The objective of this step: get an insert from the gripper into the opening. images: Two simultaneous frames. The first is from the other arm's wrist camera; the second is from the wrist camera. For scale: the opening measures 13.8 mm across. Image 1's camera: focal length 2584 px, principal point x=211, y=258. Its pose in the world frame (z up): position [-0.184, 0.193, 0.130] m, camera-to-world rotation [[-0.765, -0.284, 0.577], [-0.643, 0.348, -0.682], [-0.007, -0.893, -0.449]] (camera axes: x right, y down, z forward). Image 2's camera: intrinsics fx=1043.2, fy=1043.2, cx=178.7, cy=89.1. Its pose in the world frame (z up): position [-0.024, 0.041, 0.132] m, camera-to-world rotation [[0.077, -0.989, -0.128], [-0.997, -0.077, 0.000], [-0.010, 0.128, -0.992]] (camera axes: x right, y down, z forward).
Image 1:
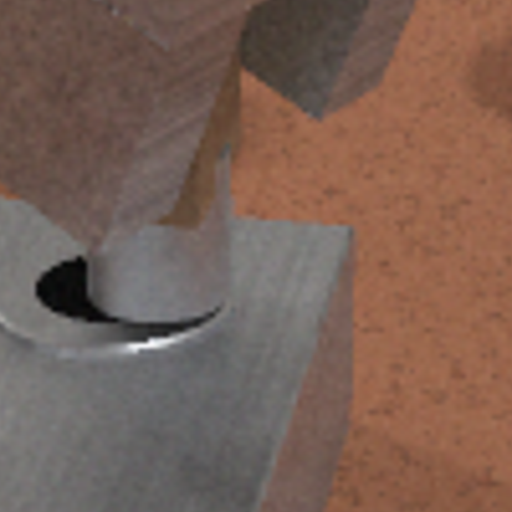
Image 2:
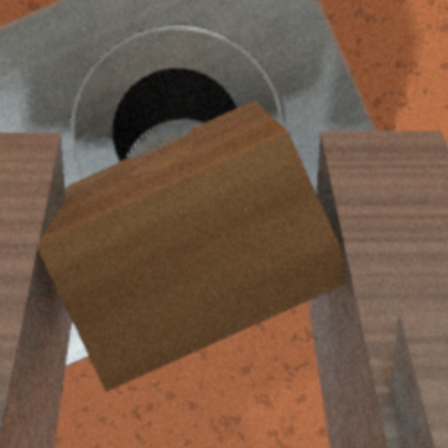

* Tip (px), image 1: x=161, y=293
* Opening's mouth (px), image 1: x=111, y=287
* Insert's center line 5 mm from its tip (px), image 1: x=158, y=242
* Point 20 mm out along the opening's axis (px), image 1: x=106, y=82
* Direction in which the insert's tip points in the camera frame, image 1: [0.03, 0.92, 0.40]
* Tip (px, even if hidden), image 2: x=183, y=180
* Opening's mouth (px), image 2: x=177, y=132
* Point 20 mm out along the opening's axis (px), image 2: x=174, y=171
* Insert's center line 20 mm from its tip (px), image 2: x=189, y=217
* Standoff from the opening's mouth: 0.5 mm
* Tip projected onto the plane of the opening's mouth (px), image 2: x=183, y=179
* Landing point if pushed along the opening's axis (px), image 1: x=161, y=298

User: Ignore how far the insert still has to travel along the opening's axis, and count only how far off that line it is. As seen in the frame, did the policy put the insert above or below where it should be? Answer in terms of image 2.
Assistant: Below

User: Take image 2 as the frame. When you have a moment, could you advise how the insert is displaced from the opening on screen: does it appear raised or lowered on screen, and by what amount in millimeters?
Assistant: Lowered, 5.0 mm

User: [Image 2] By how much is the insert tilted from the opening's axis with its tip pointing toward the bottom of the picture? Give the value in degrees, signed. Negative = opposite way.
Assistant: 3

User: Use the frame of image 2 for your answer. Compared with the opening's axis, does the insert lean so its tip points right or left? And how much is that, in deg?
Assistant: Left, 2°

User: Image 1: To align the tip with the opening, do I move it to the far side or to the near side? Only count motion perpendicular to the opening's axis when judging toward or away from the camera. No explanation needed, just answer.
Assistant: Far side

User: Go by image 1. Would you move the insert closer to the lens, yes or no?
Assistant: No
